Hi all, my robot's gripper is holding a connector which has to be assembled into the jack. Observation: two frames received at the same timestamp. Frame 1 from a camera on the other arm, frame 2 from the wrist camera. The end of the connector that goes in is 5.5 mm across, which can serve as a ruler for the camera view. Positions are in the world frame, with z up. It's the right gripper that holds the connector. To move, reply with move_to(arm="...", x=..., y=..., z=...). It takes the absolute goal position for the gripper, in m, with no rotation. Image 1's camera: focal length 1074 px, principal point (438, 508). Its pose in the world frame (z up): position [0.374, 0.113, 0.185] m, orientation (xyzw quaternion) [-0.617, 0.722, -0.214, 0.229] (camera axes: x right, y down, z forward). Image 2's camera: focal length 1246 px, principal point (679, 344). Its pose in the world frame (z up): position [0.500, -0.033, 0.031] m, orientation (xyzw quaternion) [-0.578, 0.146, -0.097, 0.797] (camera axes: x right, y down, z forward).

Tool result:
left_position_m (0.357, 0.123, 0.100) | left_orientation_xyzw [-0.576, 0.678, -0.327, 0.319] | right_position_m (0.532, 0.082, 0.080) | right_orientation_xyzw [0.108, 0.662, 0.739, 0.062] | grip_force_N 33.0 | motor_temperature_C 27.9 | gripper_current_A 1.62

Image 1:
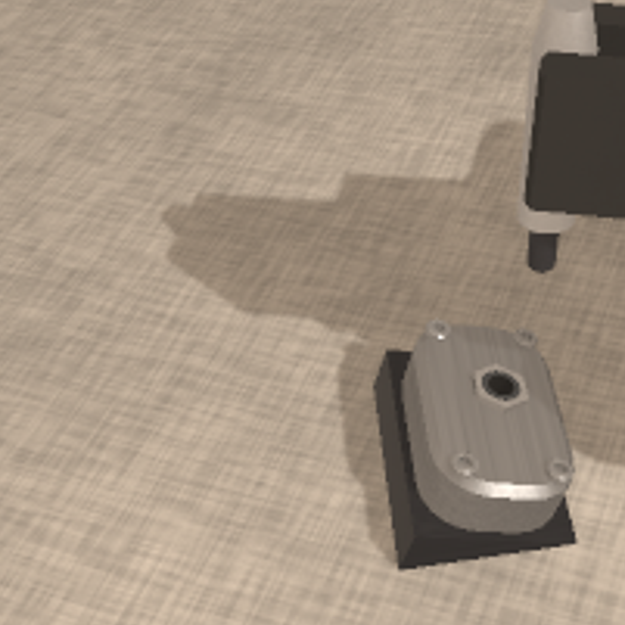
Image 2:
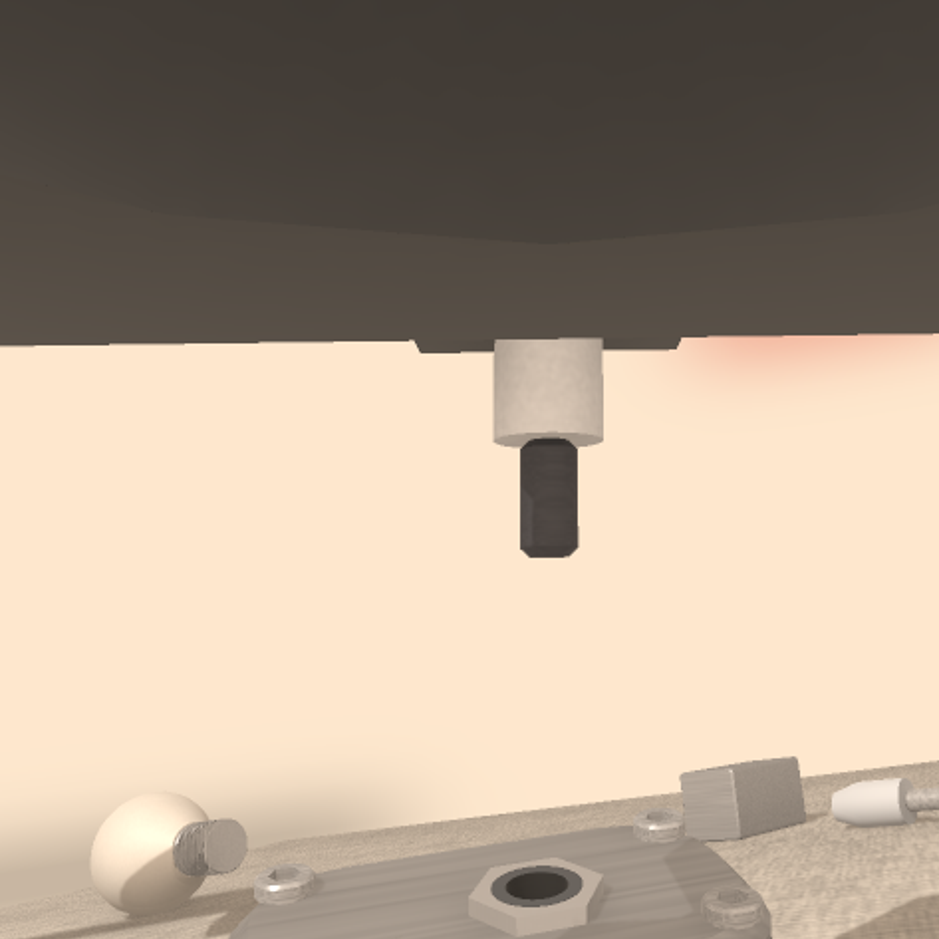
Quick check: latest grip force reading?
33.0 N
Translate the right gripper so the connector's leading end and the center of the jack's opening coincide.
move_to(arm="right", x=0.530, y=0.090, z=0.051)
